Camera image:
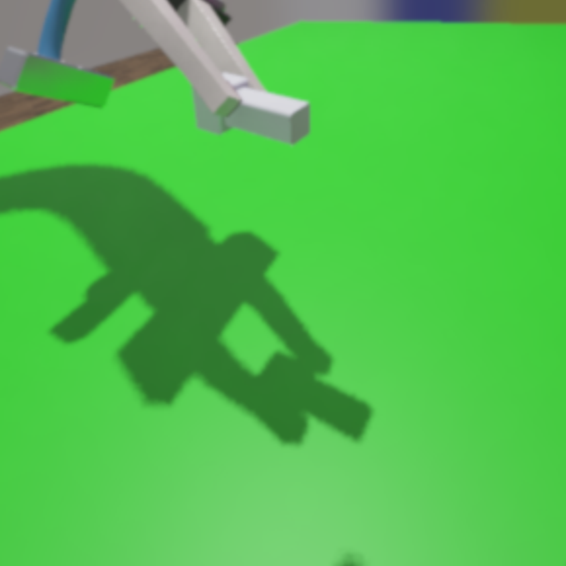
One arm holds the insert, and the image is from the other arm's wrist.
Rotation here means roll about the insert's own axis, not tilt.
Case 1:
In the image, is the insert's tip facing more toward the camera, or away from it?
Toward
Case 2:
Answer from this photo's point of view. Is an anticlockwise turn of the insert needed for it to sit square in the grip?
No
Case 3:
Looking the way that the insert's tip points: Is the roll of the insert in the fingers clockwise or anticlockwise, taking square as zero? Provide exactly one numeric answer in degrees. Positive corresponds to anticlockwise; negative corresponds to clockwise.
-31
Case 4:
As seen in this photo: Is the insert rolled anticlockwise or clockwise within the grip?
Anticlockwise
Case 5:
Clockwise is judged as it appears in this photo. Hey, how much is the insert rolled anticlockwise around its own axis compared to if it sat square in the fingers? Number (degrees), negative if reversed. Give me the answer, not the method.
31
